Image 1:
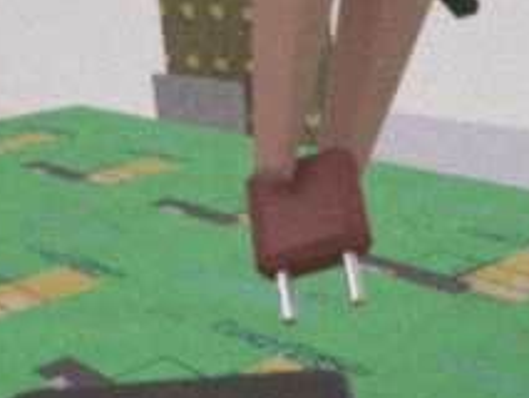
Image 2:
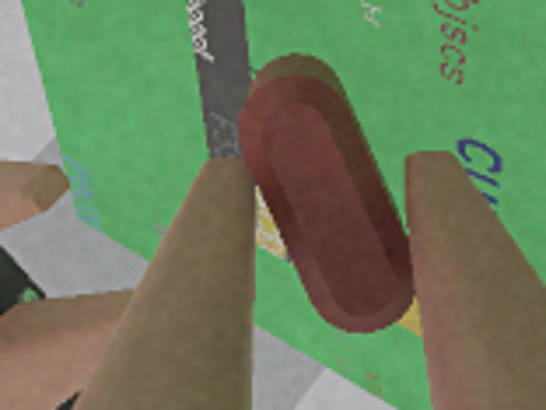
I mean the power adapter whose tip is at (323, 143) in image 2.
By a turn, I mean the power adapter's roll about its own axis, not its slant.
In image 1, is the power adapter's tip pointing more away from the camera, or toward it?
Toward
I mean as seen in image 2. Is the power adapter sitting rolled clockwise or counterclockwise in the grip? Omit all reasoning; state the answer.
Counterclockwise
